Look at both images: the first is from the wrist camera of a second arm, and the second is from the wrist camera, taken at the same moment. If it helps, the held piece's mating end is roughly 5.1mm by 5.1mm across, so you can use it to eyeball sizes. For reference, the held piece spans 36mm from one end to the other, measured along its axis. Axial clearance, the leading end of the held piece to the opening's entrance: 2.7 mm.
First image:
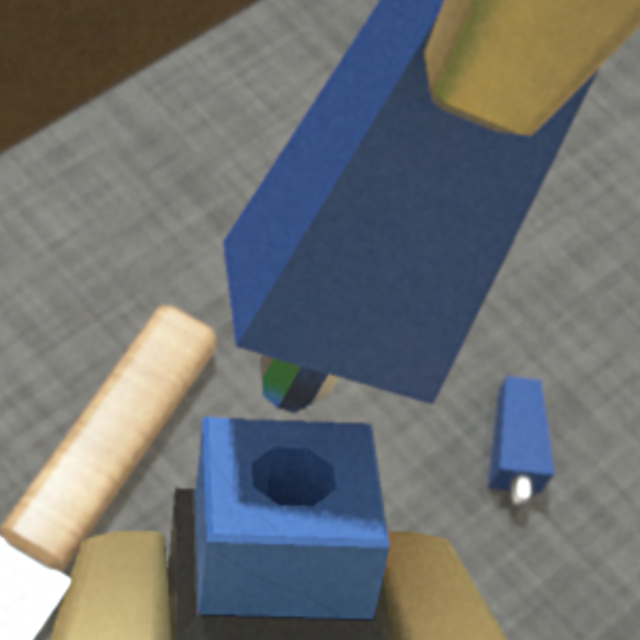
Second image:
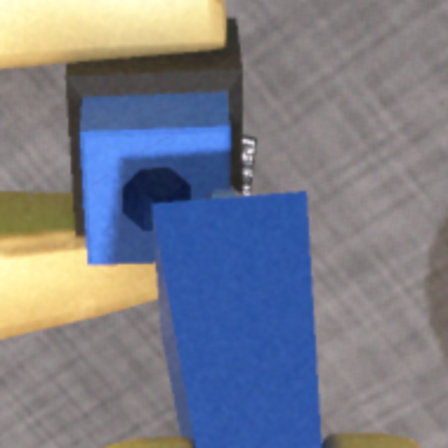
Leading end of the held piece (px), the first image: (283, 395)
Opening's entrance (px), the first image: (293, 476)
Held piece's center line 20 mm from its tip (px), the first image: (414, 165)
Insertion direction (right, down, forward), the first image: [-0.05, 0.68, 0.73]
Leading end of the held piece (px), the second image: (222, 203)
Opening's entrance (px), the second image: (156, 199)
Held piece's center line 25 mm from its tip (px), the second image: (252, 435)
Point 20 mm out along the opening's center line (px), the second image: (157, 312)
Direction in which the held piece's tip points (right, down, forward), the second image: [-0.04, -0.78, 0.62]
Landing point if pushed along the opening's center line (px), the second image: (221, 190)
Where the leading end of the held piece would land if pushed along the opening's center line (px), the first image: (279, 422)

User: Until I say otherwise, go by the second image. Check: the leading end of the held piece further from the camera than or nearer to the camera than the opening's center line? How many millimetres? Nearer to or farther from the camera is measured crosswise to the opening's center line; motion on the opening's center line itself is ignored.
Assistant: Nearer, 0.6 mm

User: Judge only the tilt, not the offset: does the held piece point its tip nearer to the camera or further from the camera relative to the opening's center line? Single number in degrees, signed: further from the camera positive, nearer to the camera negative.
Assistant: -19

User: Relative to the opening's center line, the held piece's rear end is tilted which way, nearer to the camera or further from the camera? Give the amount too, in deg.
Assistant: Further, 19 degrees
